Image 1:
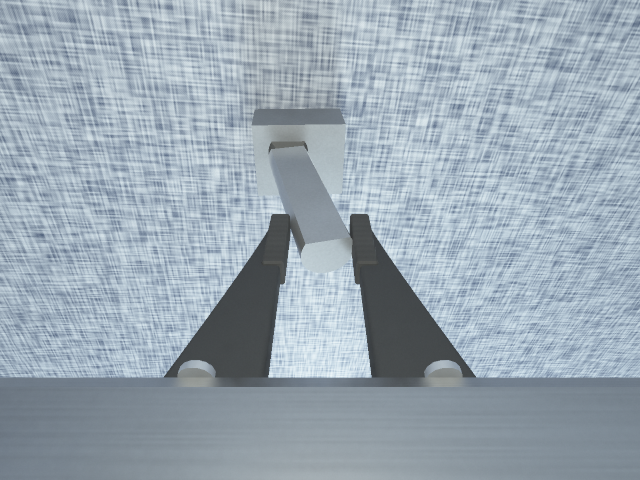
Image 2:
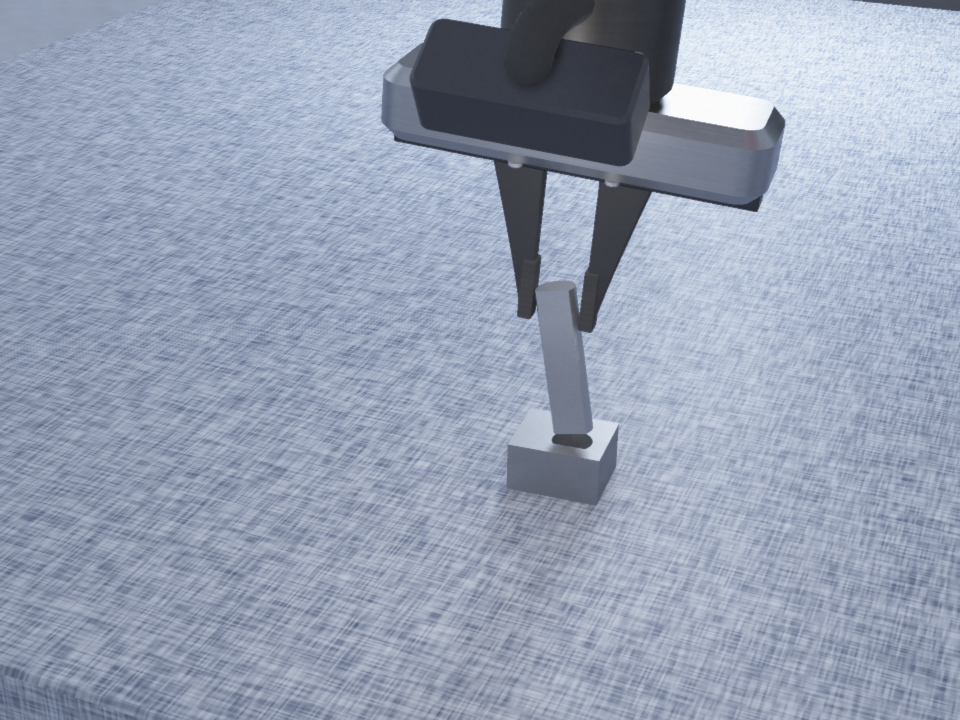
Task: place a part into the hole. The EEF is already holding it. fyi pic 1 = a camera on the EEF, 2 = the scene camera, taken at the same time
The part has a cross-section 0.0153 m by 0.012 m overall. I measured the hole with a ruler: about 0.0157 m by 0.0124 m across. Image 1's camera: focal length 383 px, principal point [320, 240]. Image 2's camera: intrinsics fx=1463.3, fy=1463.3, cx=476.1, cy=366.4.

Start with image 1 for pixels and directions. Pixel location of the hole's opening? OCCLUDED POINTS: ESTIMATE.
[288, 152]

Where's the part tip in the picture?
[288, 157]

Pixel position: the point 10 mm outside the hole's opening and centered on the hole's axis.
[288, 163]

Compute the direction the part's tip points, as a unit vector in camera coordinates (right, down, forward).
[-0.25, -0.62, 0.74]

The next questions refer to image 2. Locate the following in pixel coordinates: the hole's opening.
[572, 440]

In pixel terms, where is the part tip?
[573, 429]

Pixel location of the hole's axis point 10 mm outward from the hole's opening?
[573, 417]

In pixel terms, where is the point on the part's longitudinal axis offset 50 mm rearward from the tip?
[557, 304]

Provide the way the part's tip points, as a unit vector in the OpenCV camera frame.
[0.14, 0.93, 0.34]

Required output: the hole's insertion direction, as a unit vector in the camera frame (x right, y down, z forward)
[-0.01, 0.89, 0.46]

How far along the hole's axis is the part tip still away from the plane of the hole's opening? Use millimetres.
5.1 mm

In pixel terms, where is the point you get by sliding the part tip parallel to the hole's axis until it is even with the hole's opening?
[572, 440]

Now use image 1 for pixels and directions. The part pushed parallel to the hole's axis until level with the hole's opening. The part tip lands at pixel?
[288, 152]

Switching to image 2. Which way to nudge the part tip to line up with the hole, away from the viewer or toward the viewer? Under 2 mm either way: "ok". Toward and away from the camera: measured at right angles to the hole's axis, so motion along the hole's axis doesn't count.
ok

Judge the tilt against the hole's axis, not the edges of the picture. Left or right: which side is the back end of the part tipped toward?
Left

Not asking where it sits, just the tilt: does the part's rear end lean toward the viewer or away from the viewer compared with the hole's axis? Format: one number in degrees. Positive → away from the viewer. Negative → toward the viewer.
+6

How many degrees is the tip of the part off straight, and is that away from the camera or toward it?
6°, toward the camera
